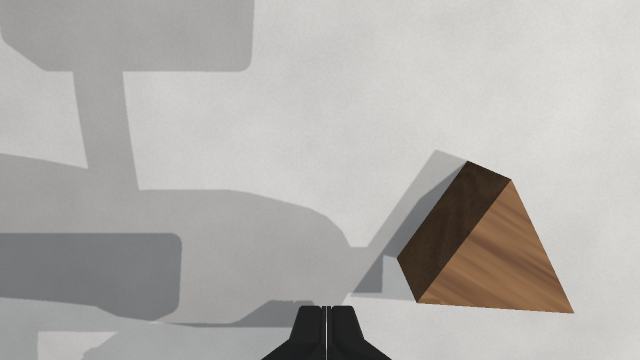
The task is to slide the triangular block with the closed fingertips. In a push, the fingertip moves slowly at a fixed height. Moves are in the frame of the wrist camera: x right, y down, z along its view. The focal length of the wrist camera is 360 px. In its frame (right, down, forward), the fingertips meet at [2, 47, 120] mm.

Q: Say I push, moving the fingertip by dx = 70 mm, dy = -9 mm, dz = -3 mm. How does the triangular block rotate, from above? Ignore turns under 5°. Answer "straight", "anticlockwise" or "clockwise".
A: anticlockwise

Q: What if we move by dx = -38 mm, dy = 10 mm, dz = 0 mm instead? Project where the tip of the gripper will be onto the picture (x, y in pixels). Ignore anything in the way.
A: [212, 351]

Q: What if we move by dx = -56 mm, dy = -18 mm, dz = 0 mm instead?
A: [159, 266]
